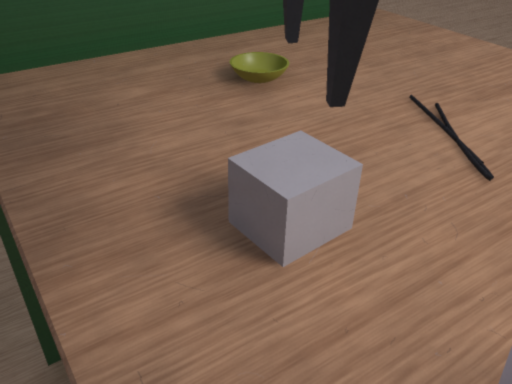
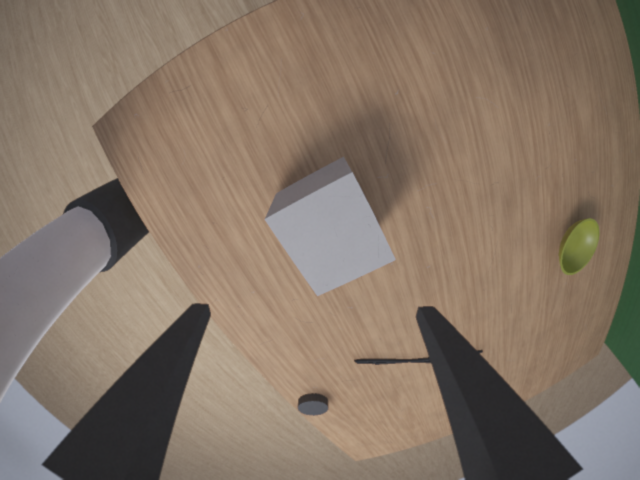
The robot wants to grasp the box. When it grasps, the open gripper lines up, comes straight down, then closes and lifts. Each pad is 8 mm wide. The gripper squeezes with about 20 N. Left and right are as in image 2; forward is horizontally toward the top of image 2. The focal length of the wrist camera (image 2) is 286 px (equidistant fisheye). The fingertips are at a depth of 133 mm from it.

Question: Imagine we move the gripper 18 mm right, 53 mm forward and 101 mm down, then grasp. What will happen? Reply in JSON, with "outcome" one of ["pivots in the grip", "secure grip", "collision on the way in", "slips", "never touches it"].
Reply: {"outcome": "slips"}
